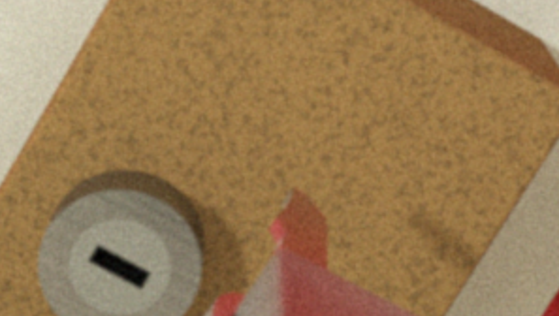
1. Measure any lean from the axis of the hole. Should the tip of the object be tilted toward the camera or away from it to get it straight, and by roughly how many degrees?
Away from the camera, 10°
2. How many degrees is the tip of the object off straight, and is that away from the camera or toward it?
10°, toward the camera
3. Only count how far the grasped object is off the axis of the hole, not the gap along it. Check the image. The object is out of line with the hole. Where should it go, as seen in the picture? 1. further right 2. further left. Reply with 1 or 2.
2
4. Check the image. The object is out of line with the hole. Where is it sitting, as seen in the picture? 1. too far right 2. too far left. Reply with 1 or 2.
1
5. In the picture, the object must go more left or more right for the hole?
More left
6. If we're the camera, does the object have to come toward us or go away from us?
away from us
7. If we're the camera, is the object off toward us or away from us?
toward us
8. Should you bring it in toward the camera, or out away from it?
Out away from it
